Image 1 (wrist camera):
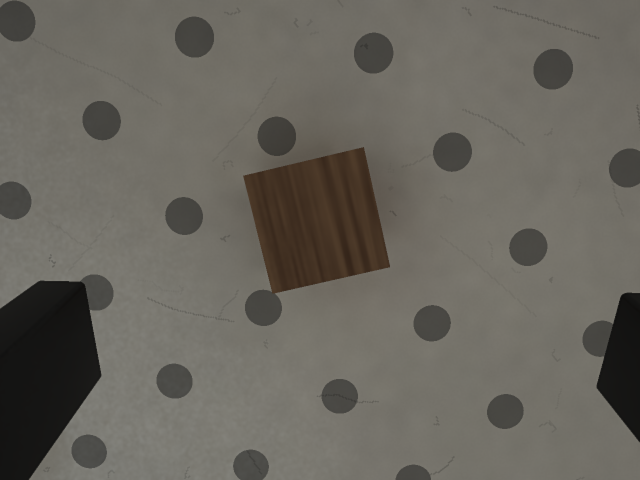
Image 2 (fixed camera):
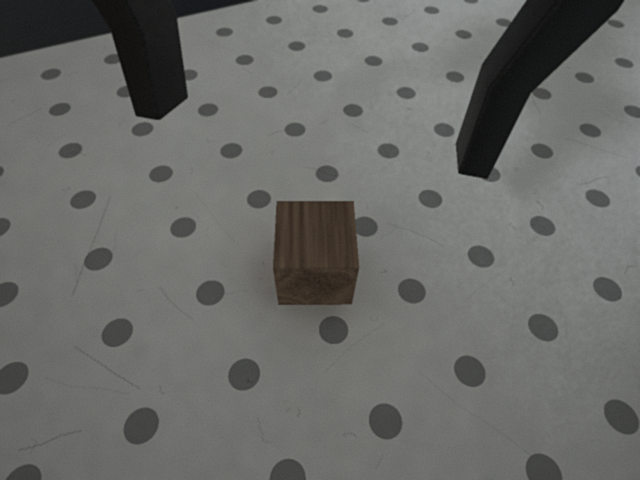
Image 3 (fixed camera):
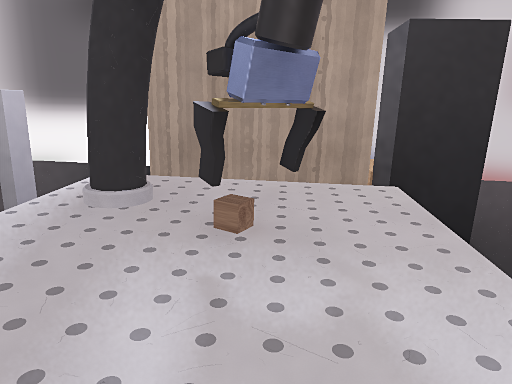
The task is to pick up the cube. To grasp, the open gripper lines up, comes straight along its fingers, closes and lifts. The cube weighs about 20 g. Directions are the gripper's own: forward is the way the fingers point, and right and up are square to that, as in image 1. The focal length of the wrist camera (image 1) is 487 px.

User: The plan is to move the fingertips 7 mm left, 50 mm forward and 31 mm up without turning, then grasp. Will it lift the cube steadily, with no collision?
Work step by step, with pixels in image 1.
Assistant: Open fingertips: [132, 136] and [510, 142]
Their height above the table: 23 mm
Way in: clear.
The fingers overlap it by 13 mm from their tips.
Width at the pads: 32 mm
Once gripped, the pads press on it about 5° from head-on.
Weight: about 20 g
Center of mass: [318, 217]
The pads can hold that.
Answer: Yes.

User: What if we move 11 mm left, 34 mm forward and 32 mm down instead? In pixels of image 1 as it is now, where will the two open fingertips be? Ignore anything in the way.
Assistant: [126, 362] and [483, 370]

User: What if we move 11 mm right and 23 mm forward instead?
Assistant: [178, 282] and [601, 291]

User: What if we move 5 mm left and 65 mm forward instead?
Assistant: [166, 224] and [486, 230]

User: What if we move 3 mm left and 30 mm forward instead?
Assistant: [134, 270] and [536, 278]
